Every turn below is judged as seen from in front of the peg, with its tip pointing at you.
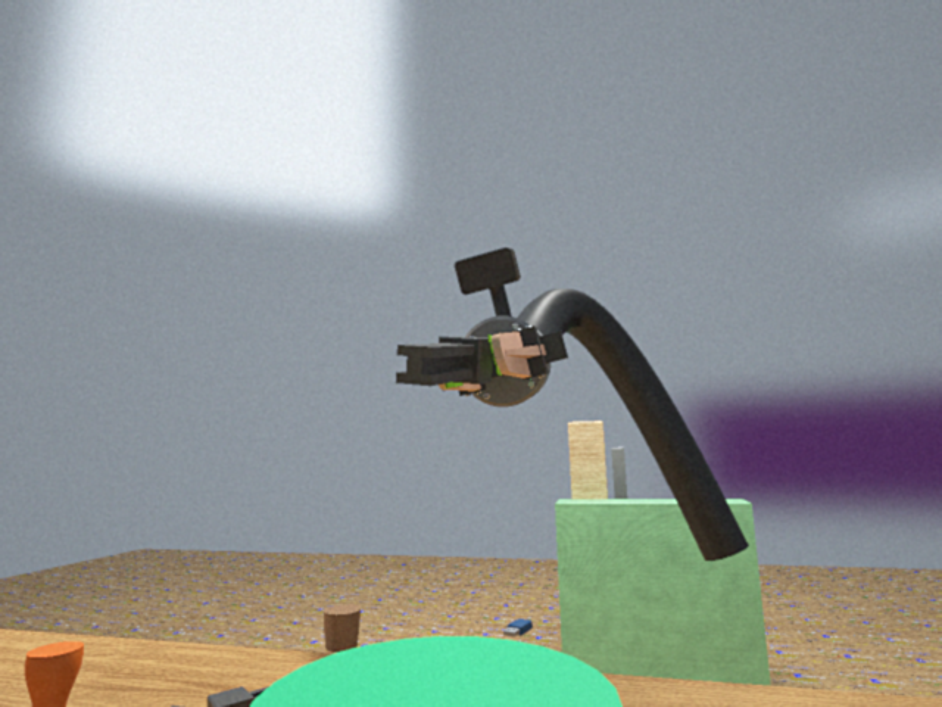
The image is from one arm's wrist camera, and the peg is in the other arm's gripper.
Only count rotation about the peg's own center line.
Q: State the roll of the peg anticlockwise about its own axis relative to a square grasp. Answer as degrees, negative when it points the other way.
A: -18.6
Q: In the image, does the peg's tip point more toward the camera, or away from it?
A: Toward
